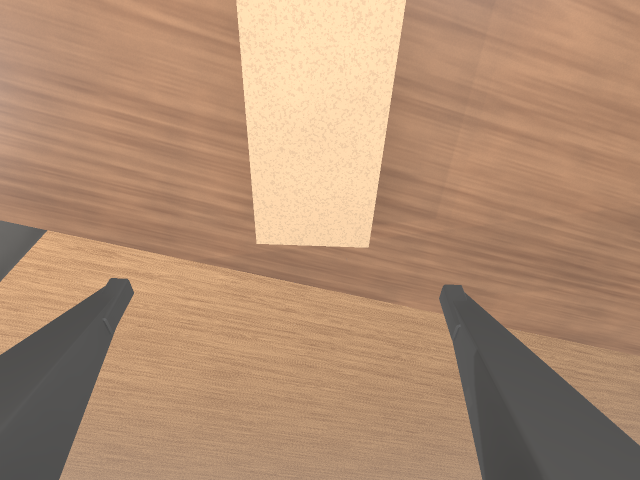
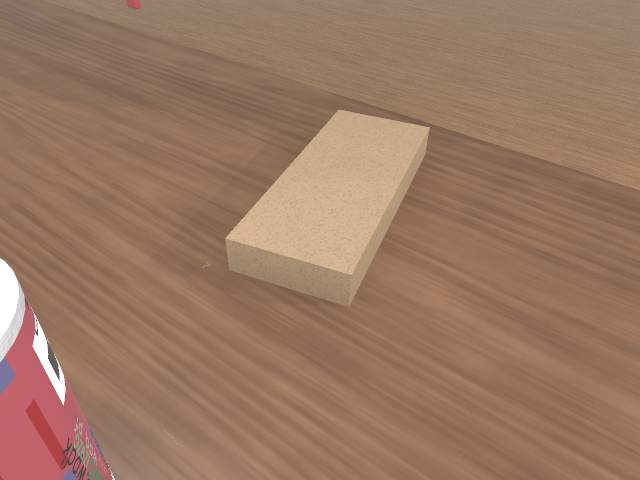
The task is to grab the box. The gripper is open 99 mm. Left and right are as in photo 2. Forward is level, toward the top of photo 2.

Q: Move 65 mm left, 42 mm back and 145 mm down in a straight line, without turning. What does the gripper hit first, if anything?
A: The box
